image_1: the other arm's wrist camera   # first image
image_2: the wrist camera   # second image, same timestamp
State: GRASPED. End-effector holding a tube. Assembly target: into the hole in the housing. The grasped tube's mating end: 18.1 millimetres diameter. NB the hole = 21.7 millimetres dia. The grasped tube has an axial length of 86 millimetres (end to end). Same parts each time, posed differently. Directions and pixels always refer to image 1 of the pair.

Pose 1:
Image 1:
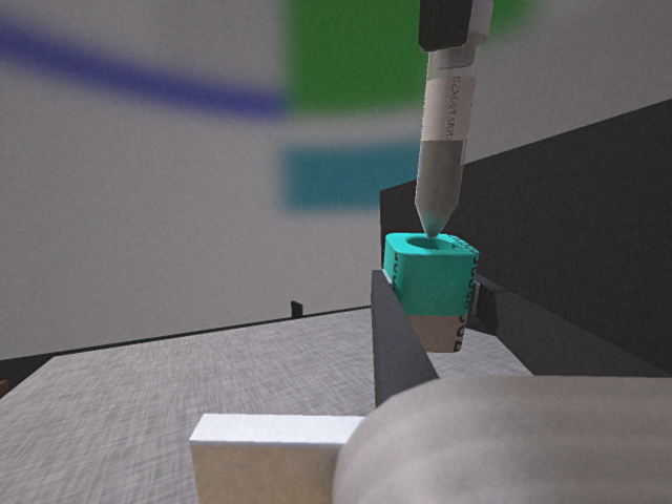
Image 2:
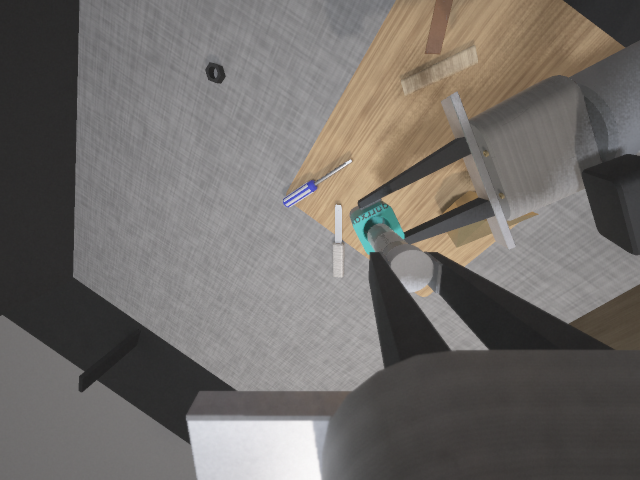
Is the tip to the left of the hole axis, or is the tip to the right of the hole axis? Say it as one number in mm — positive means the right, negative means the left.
0
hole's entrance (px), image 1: (430, 242)
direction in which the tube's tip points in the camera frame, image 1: [0.01, 0.94, 0.35]

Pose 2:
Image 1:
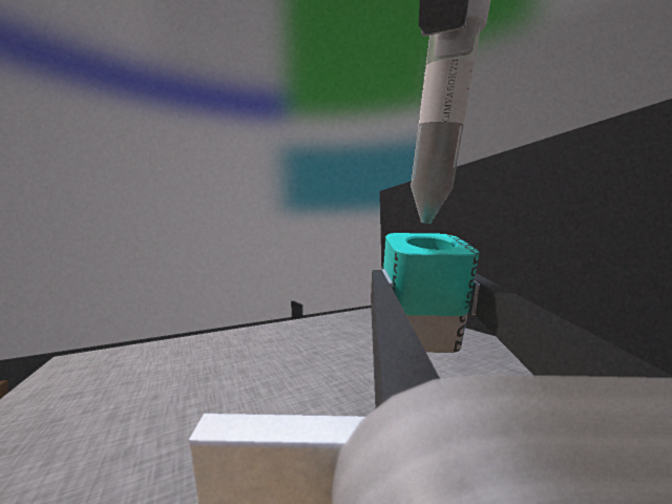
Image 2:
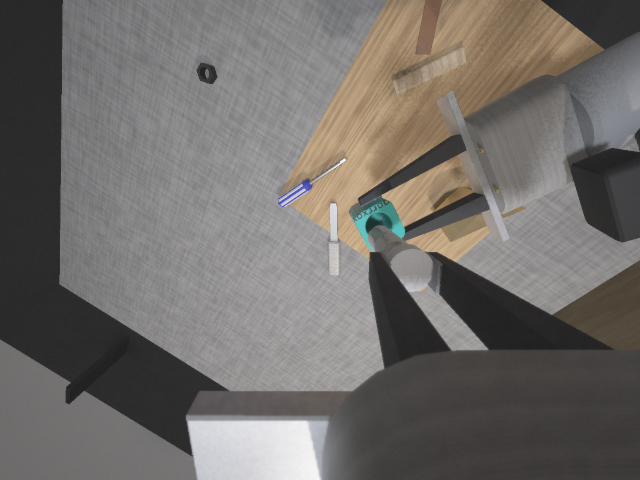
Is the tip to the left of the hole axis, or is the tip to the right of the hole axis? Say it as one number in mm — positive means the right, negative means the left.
-3
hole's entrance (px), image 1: (430, 242)
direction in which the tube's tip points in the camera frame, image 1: [-0.04, 0.95, 0.32]

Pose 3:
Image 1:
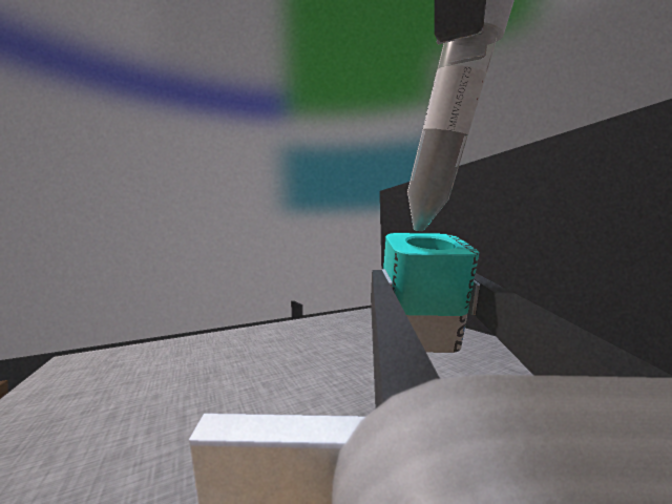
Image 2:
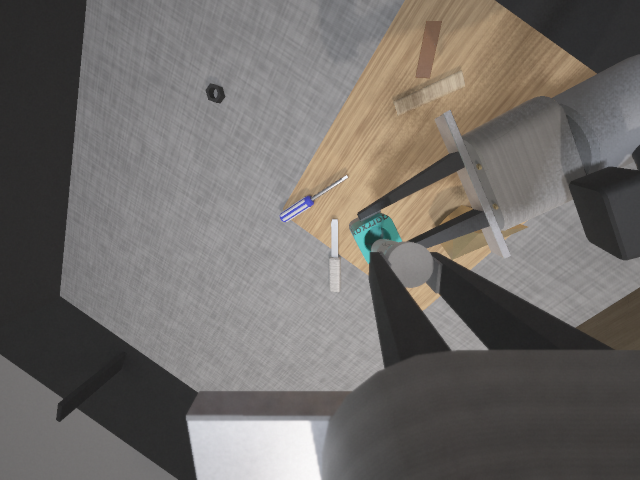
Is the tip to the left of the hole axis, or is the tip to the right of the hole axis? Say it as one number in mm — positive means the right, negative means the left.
-6
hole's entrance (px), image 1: (430, 242)
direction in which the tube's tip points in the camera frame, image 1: [-0.15, 0.92, 0.35]

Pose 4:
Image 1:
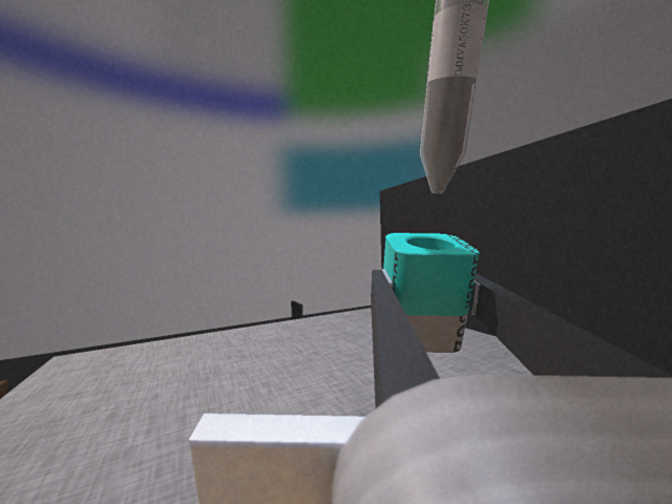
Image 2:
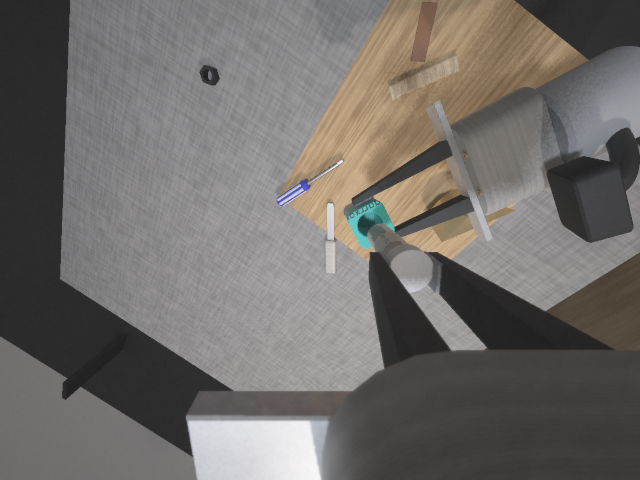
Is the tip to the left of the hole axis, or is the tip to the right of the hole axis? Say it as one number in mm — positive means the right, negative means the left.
0
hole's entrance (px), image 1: (430, 242)
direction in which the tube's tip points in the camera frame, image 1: [-0.02, 0.95, 0.31]
